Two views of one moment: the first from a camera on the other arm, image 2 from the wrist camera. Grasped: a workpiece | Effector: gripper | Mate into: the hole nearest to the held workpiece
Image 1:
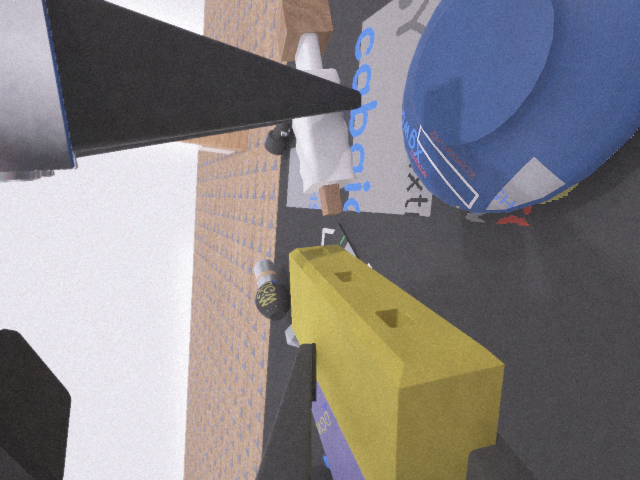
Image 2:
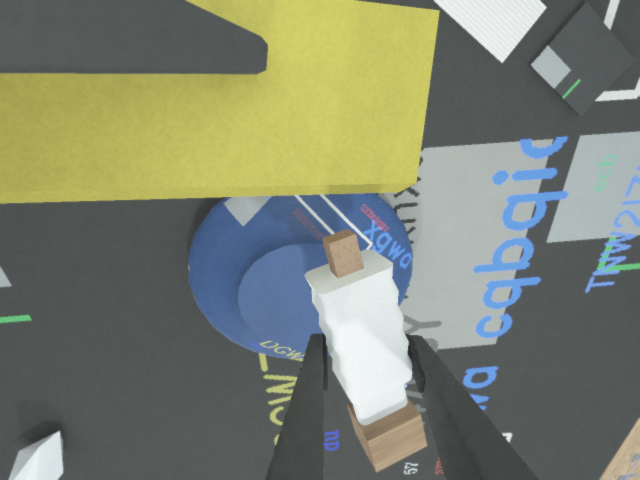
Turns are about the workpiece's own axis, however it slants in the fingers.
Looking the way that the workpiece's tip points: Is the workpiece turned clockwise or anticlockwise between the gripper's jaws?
clockwise
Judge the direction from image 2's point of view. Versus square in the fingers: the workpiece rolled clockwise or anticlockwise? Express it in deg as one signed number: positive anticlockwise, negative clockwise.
+19.4
